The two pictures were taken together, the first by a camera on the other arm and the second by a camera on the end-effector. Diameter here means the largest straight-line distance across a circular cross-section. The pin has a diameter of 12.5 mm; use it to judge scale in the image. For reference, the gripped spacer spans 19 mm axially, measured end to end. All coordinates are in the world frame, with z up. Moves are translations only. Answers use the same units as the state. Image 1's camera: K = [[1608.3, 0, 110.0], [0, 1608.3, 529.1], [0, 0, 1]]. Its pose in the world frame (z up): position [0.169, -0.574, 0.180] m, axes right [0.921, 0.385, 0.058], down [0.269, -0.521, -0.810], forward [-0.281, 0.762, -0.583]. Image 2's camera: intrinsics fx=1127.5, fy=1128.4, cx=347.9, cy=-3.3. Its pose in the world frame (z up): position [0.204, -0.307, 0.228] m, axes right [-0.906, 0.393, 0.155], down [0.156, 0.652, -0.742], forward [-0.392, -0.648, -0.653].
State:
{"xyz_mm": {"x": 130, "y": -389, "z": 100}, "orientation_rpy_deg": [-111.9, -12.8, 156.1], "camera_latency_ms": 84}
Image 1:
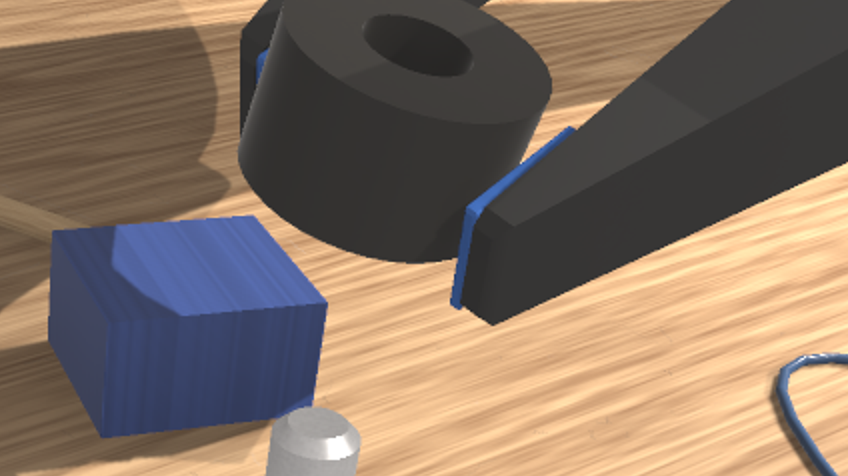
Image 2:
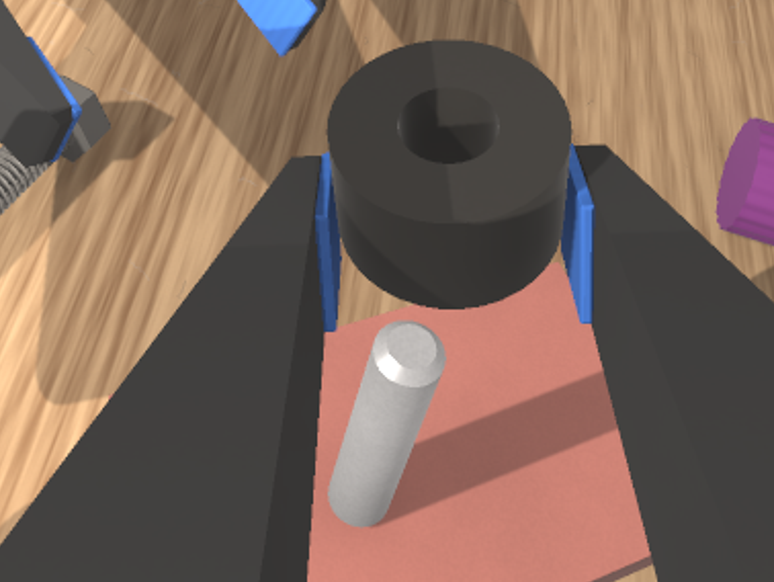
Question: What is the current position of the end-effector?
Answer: {"x": 130, "y": -389, "z": 100}
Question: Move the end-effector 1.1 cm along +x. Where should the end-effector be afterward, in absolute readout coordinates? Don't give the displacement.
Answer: {"x": 141, "y": -389, "z": 100}
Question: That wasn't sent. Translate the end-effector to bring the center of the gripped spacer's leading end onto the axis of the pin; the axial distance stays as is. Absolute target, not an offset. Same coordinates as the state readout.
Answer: {"x": 129, "y": -388, "z": 100}
